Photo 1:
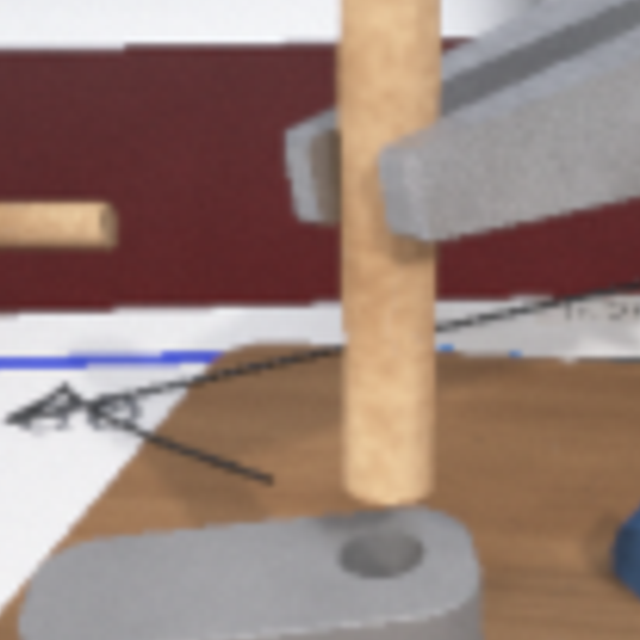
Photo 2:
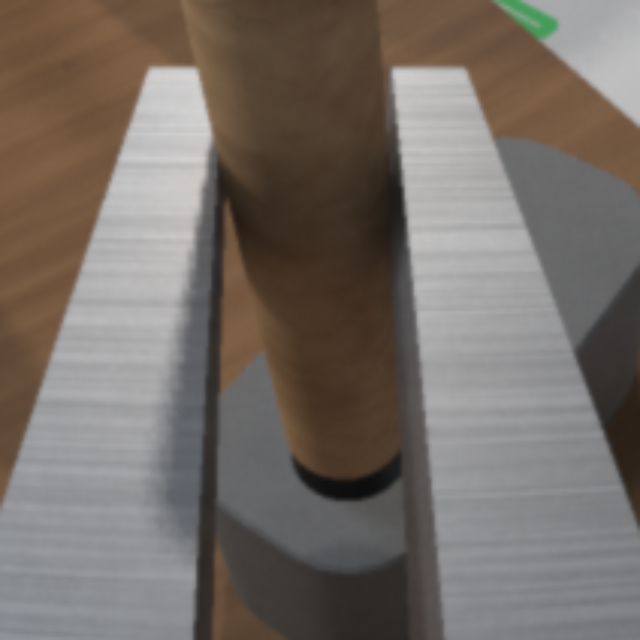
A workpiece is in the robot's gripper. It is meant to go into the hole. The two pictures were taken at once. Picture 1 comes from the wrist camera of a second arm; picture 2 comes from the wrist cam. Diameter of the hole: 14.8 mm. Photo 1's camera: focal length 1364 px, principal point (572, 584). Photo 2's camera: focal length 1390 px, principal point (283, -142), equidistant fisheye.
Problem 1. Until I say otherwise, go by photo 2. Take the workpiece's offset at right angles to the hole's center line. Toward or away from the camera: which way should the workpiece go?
Away from the camera
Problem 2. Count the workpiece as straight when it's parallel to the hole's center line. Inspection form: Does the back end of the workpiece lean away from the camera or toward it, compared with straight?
The back end leans 6.7° toward the camera.
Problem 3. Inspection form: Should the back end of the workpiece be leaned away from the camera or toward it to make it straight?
The back end should be leaned 6.7° away from the camera.
